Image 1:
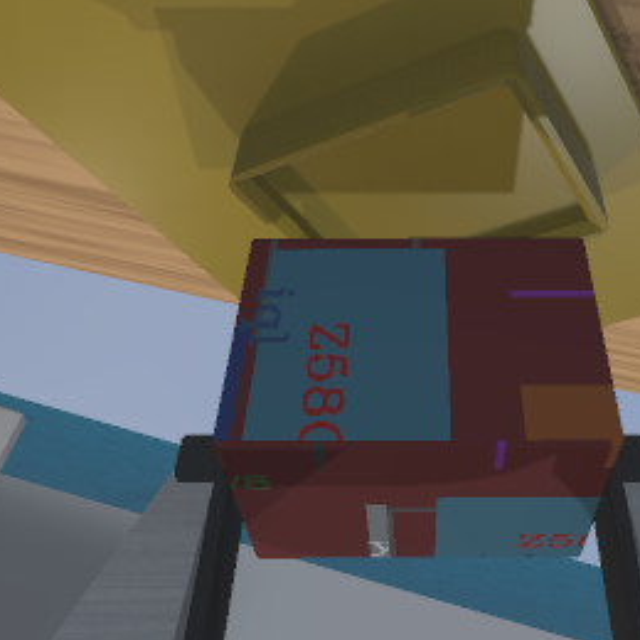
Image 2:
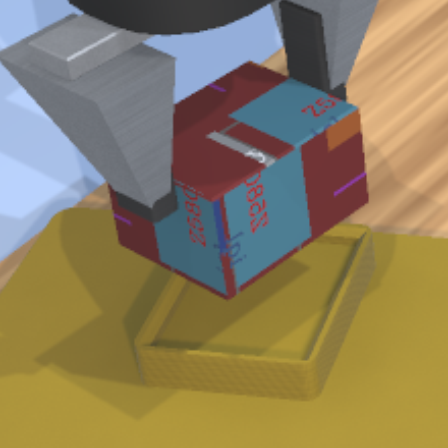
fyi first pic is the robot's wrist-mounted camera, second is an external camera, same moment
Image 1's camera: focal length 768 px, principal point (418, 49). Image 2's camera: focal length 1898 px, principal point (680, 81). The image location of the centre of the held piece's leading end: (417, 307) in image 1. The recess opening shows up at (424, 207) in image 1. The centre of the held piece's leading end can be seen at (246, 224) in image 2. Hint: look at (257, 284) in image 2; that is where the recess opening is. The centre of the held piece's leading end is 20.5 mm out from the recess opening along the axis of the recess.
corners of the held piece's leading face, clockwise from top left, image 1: (257, 238), (577, 237), (550, 364), (285, 364)
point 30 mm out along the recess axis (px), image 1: (425, 358)
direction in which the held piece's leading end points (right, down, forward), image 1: [0.00, -0.64, 0.77]
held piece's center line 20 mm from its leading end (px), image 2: (237, 161)
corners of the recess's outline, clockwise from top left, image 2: (216, 220), (358, 232), (302, 354), (148, 340)
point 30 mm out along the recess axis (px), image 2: (243, 192)
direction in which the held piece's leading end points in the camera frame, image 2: [0.00, 0.84, 0.54]
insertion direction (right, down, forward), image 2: [0.00, 0.84, 0.54]
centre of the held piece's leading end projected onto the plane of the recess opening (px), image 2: (255, 287)
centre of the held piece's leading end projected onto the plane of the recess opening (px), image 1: (417, 209)
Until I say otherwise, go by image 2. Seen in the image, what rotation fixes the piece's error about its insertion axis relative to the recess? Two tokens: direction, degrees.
anticlockwise 27
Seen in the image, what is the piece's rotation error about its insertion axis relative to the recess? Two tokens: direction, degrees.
clockwise 27
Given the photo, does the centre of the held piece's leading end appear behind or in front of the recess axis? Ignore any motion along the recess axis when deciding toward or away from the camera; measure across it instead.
in front
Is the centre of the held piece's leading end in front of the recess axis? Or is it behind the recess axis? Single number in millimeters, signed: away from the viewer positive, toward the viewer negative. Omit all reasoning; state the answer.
-1
